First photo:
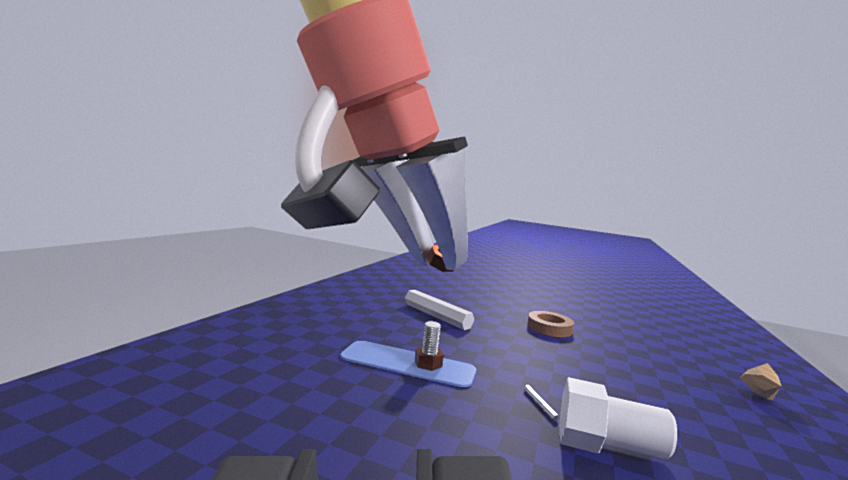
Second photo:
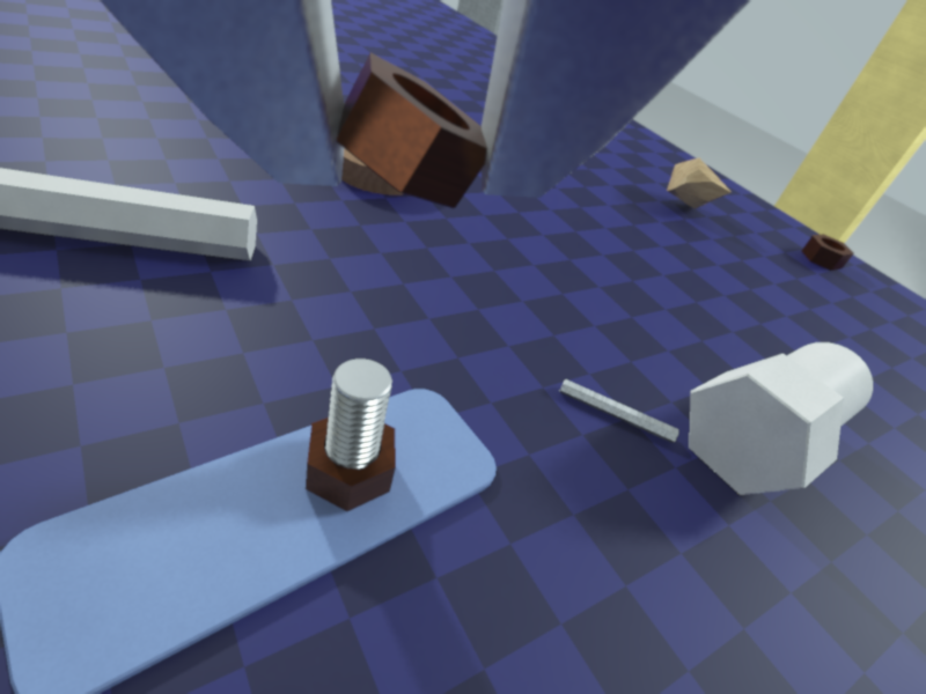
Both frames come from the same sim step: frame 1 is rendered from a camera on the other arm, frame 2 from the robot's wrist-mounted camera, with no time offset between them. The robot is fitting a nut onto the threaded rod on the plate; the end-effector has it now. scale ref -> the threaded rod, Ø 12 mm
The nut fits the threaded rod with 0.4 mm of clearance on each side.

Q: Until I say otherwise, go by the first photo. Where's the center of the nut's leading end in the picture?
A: (439, 264)
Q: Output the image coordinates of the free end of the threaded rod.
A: (432, 324)
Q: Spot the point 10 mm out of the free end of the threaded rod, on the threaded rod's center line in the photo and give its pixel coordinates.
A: (434, 311)
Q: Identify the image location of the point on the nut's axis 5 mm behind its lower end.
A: (442, 259)
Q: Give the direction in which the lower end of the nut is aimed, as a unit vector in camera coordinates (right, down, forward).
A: [-0.41, 0.84, 0.35]
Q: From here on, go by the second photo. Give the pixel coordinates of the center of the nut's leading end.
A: (395, 163)
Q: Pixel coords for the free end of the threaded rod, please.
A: (363, 377)
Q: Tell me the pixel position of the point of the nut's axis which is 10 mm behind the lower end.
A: (431, 103)
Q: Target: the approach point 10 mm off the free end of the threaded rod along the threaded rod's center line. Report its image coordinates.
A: (368, 340)
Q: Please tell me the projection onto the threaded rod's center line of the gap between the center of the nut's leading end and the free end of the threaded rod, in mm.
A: 45 mm
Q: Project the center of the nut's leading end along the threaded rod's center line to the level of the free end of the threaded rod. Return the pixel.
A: (363, 377)
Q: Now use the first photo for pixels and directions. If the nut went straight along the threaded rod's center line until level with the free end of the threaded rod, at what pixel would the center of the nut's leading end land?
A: (432, 324)
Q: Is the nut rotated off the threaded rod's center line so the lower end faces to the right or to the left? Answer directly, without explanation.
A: Left
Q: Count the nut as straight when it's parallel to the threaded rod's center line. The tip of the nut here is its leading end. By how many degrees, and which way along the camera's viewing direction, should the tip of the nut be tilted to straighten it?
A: 12° toward the camera
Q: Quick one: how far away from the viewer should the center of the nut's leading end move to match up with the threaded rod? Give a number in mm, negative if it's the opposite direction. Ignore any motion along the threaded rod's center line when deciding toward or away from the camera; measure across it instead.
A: 0
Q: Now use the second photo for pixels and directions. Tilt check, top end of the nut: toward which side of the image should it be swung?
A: Left
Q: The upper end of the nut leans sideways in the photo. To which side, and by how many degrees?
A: Right, 21°
